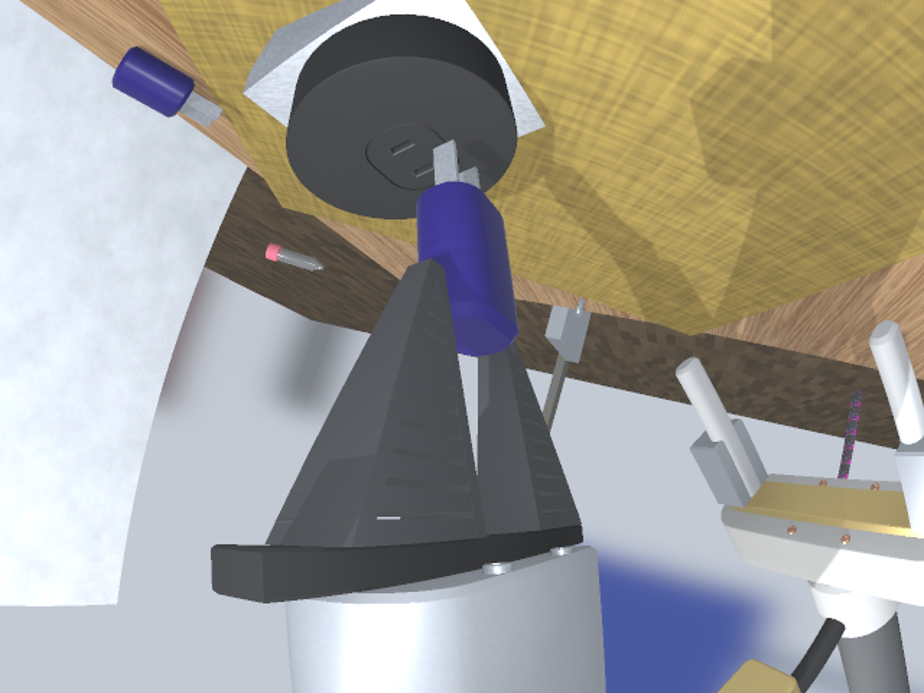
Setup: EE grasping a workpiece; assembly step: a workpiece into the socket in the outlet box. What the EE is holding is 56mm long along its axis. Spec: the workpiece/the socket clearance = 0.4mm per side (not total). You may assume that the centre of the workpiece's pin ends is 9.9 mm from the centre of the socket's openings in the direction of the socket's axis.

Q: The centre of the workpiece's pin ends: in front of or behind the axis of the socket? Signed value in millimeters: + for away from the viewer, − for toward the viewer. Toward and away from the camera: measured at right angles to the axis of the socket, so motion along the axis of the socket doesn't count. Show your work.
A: Tip at [456, 158], socket at [413, 158]
Gap along the axis ≈ 9.9 mm
Pushed straight in, it lands at [453, 134]
Its miss has a component of 20.8 px toward the viewer
Scale that way ≈ 2.3 px/mm
Offset = 20.8 / 2.3 = 9.0 mm
Answer: -9.0
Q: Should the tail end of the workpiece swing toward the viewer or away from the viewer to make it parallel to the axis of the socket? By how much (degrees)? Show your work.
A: Tip at [456, 158]
50 mm back along its center line: [470, 314]
If it were straight, that would be at [474, 317]
The difference has a component of 2.9 px toward the viewer
At about 1.87 px/mm, that's 2.9 / 1.87 = 1.6 mm
Its tail end leans asin(1.6 / 50) = 2° that way, so its tip points away from the viewer
Answer: 2° away
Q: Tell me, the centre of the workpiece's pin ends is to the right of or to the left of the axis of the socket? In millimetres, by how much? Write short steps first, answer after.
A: Tip at [456, 158], socket at [413, 158]
Gap along the axis ≈ 9.9 mm
Pushed straight in, it lands at [453, 134]
Its miss has a component of 41.9 px to the right
Scale that way ≈ 3.34 px/mm
Offset = 41.9 / 3.34 = 12.5 mm
Answer: 12.5 mm right
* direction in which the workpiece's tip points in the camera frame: [-0.07, -0.91, 0.40]
